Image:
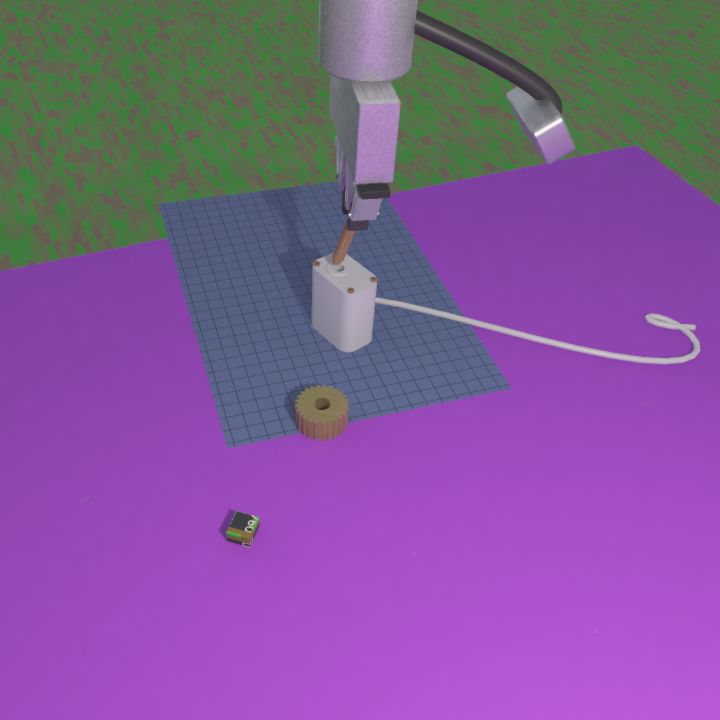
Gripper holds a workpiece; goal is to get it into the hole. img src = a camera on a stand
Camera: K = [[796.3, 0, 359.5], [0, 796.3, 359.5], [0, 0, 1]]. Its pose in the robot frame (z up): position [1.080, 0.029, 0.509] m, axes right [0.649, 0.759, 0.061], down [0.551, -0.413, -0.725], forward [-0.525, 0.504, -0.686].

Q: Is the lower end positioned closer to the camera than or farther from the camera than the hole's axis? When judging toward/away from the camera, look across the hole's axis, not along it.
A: closer

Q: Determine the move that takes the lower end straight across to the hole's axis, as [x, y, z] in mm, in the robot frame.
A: [-0.2, 3.2, 0.0]

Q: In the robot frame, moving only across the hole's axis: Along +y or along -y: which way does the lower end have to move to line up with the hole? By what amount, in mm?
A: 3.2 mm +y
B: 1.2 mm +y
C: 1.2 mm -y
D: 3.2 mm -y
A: A

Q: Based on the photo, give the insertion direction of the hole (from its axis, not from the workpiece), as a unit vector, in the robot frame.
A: [0.00, 0.00, -1.00]

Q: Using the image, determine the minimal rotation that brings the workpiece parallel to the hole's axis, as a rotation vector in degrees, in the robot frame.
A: [10, -12, 0]

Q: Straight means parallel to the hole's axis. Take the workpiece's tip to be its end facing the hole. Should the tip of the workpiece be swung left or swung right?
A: It should be swung right.

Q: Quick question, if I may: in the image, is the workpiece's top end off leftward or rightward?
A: It is off 15° rightward.
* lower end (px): (335, 263)
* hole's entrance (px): (338, 267)
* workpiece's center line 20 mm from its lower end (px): (343, 245)
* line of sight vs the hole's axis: 53 degrees
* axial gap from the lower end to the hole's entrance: 5.9 mm
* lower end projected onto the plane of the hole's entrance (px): (335, 269)
